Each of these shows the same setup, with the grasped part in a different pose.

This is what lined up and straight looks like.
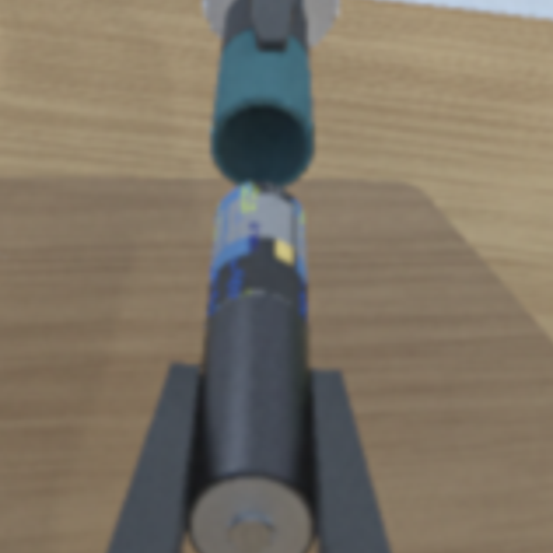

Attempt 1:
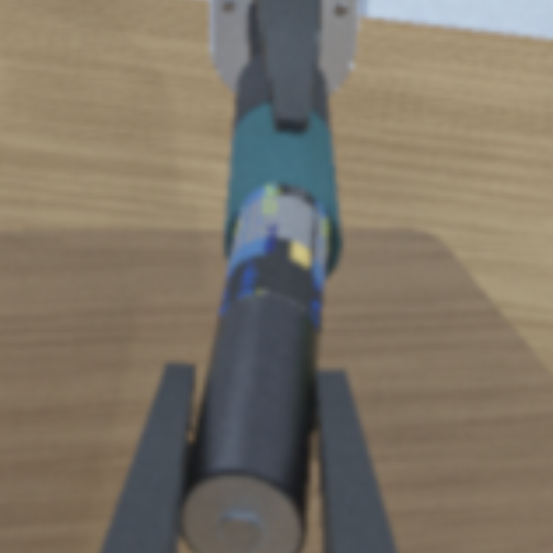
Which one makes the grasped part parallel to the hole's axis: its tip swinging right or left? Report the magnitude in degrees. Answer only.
6 deg left

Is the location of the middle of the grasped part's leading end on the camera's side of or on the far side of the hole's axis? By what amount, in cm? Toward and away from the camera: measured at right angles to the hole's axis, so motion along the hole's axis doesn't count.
0.61 cm to the camera's side

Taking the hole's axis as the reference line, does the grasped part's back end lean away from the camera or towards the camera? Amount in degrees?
0 deg

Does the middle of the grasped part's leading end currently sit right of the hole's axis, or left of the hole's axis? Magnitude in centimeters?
0.02 cm right

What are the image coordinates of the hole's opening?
[282, 246]

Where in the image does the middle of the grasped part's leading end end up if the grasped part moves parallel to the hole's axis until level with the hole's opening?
[283, 219]

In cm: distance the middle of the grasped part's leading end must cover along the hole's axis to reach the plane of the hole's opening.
0.09 cm

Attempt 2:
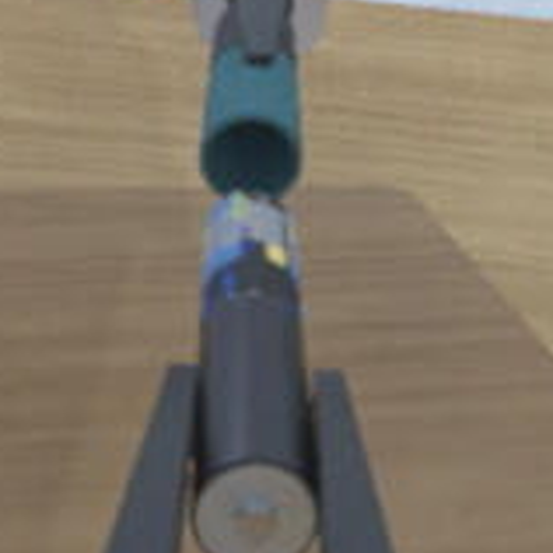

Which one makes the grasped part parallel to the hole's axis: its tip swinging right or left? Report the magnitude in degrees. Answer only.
2 deg right

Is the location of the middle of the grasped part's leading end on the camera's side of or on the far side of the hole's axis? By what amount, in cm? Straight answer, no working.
0.28 cm to the camera's side

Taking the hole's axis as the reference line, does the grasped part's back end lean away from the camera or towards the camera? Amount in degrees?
3 deg towards

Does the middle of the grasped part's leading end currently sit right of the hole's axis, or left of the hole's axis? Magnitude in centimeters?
0.01 cm right

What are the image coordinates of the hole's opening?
[250, 160]

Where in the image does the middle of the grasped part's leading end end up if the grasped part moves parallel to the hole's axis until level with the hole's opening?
[251, 149]

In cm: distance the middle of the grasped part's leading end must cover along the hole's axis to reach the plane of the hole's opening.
2.88 cm

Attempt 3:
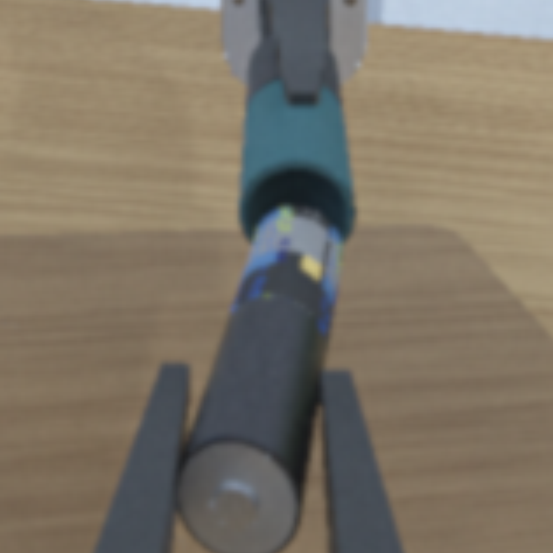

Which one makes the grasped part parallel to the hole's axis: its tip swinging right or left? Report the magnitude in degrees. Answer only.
9 deg left

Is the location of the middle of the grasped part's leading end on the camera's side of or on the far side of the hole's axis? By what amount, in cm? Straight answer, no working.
0.51 cm to the far side

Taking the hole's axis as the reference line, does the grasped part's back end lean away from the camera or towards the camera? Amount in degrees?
7 deg towards

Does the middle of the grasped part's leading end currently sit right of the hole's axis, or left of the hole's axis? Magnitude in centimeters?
0.01 cm right

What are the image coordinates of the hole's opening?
[297, 214]

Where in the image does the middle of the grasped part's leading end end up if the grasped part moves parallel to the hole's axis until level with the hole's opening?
[298, 236]

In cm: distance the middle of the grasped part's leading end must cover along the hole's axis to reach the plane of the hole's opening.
0.43 cm

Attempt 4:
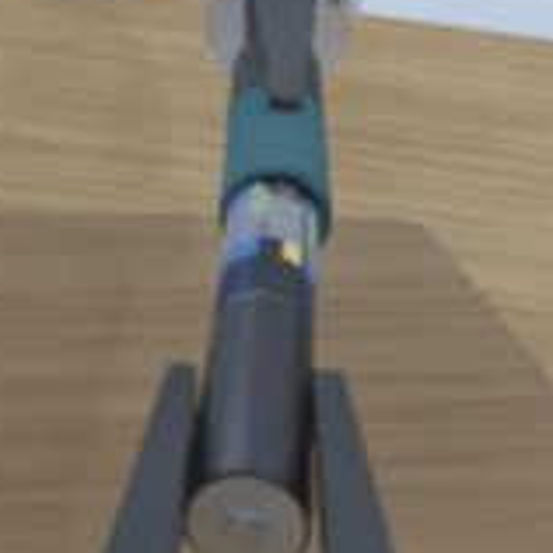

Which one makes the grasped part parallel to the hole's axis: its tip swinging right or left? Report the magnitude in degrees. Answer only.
3 deg left

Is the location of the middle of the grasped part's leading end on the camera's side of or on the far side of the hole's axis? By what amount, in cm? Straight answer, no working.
0.55 cm to the camera's side

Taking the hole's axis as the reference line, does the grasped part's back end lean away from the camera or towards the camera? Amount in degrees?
0 deg

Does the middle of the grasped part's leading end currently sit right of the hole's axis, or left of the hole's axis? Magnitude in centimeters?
0.07 cm left

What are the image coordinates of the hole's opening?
[275, 218]

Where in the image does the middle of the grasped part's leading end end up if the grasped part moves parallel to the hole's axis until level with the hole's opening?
[272, 196]

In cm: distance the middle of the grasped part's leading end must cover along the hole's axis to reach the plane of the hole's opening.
0.84 cm

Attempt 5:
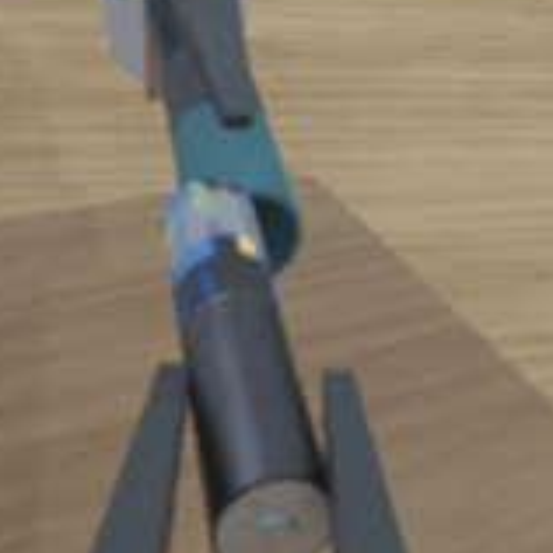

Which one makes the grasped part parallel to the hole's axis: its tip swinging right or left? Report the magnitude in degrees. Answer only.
0 deg

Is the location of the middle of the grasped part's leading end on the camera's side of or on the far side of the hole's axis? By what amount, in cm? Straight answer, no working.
1.26 cm to the camera's side

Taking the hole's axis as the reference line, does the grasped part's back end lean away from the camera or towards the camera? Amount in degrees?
1 deg towards

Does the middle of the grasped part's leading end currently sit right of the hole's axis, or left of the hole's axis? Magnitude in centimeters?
0.69 cm left

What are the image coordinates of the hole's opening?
[247, 241]

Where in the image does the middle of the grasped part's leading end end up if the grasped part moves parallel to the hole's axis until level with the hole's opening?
[204, 202]

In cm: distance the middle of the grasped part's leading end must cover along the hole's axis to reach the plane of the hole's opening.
0.43 cm
